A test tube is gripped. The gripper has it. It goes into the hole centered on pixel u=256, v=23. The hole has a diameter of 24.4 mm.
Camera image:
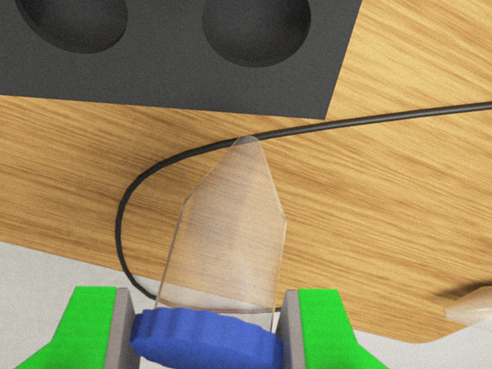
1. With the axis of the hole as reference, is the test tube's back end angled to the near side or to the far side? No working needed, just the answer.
Far side
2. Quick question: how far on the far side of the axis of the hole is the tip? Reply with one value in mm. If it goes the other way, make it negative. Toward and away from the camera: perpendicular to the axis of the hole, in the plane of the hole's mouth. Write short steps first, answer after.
Tip at x=248, y=142, hole at x=256, y=23
Gap along the axis ≈ 18.5 mm
Pushed straight in, it lands at x=249, y=90
Its miss has a component of 66.9 px to the far side
Scale that way ≈ 3.49 px/mm
Offset = 66.9 / 3.49 = 19.2 mm
=> 19.2
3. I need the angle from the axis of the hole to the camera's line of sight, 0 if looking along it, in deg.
33 degrees
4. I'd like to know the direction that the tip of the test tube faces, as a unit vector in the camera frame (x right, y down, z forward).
[0.18, -0.84, 0.51]
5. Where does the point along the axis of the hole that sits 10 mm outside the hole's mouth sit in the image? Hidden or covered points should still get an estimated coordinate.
x=256, y=50
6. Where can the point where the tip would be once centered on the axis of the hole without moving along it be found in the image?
x=256, y=75
